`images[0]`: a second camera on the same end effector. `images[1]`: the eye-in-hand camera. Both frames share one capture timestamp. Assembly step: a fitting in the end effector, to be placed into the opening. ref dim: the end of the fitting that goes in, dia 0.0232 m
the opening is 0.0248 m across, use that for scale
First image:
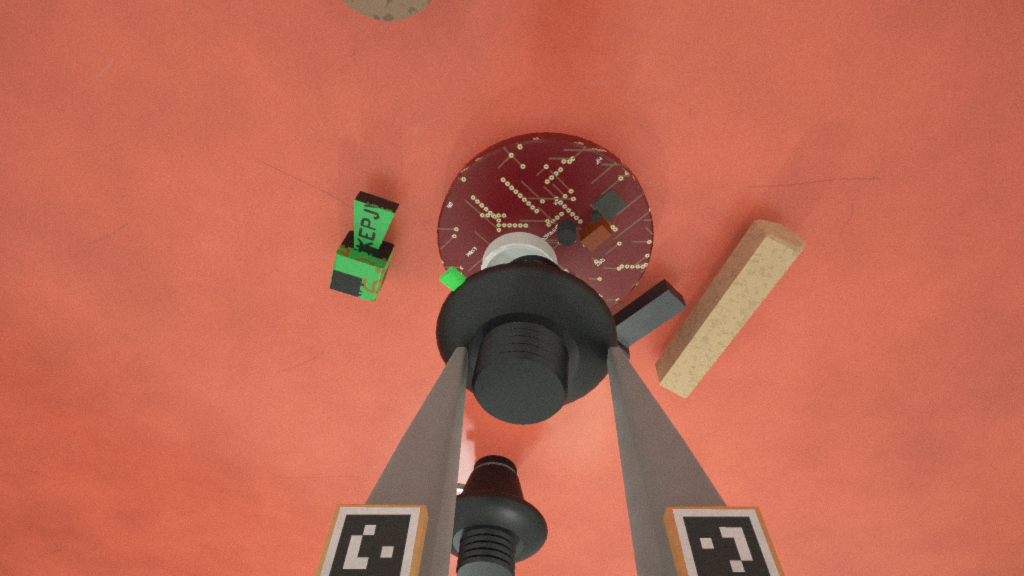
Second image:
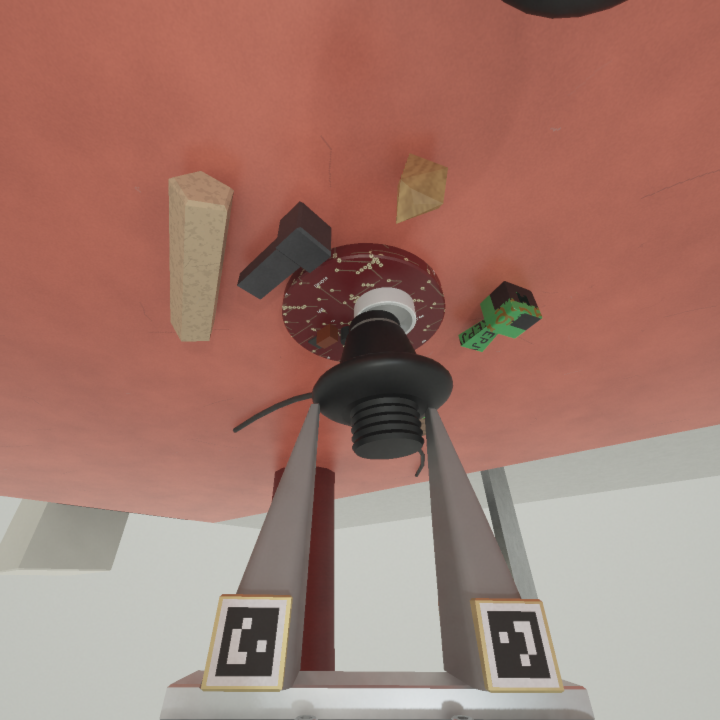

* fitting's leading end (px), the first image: (533, 281)
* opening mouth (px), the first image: (518, 277)
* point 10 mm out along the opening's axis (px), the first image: (517, 293)
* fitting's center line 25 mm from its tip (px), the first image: (527, 322)
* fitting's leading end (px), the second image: (374, 325)
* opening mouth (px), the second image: (385, 323)
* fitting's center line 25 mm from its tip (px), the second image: (379, 373)
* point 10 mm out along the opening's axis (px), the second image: (386, 340)
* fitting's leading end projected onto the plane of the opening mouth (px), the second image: (373, 322)
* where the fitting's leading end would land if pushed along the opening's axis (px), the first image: (533, 278)
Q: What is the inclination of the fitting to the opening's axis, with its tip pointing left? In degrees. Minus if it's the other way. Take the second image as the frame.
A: 2
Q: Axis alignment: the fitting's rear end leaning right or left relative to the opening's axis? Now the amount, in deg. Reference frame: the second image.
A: 2 deg right
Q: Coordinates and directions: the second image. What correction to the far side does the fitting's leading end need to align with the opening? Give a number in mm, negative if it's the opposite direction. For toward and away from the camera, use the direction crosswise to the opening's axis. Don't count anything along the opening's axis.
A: 1
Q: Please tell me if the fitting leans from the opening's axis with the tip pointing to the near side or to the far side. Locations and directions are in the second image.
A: near side
